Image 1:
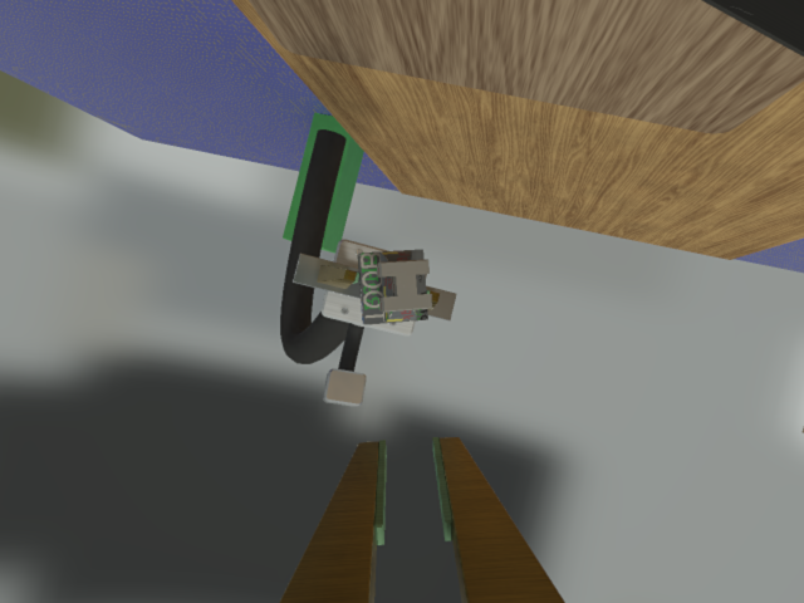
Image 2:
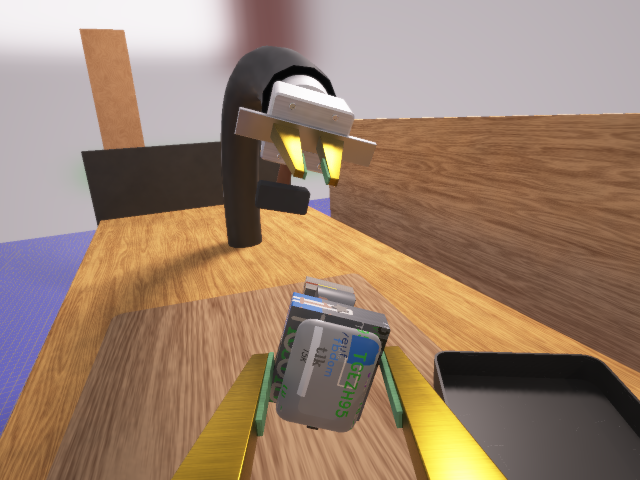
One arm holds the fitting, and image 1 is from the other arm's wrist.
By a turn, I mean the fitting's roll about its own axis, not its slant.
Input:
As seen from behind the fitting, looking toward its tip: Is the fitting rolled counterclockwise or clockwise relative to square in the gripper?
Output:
Clockwise
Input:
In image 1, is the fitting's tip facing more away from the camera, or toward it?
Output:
Toward
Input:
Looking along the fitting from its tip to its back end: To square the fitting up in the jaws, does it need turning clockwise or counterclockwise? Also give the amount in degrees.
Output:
Clockwise, 18 deg
